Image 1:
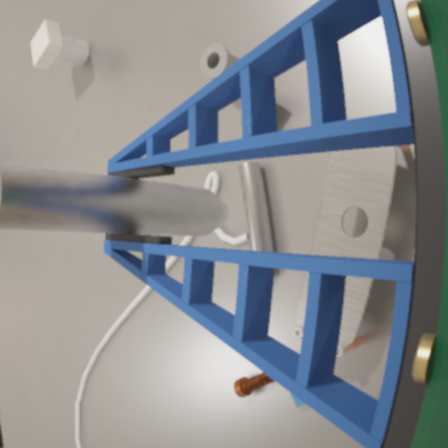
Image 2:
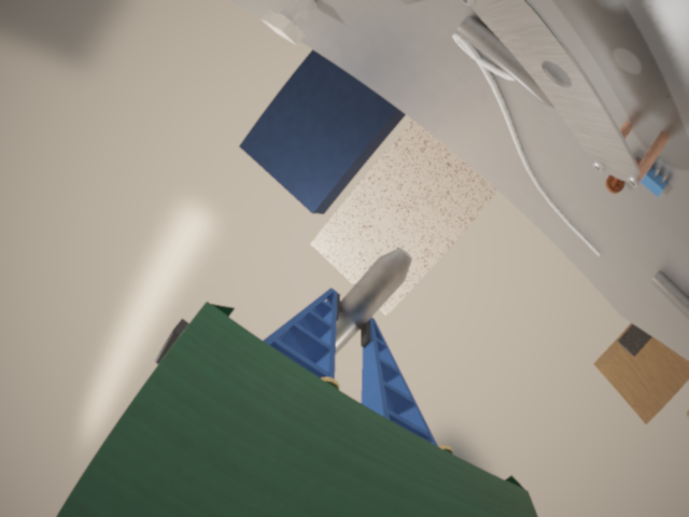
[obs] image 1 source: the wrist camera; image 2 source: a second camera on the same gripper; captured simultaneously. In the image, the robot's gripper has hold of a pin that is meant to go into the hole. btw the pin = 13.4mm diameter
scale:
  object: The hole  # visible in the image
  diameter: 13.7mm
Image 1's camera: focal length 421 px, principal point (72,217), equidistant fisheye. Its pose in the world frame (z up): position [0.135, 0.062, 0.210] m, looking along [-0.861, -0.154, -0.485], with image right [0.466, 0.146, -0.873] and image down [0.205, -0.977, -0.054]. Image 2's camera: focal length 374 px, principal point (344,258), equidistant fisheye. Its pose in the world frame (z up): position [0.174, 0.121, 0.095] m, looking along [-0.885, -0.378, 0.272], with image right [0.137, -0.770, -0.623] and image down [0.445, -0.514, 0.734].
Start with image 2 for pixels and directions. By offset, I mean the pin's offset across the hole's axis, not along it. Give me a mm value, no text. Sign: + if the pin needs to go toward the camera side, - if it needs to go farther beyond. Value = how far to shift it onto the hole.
5
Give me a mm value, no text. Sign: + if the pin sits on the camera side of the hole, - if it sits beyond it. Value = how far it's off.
-5
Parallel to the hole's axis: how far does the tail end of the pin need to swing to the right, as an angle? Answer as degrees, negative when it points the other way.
0
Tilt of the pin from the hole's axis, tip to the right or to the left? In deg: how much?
0°
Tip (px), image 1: (220,213)
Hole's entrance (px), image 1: (354,222)
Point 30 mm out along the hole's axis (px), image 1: (326,218)
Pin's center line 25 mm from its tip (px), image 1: (155,208)
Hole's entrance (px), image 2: (556,74)
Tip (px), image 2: (405,253)
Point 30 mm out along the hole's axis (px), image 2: (510,131)
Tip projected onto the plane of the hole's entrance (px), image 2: (552,79)
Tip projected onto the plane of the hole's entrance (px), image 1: (344,225)
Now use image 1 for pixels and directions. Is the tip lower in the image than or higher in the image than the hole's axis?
Lower
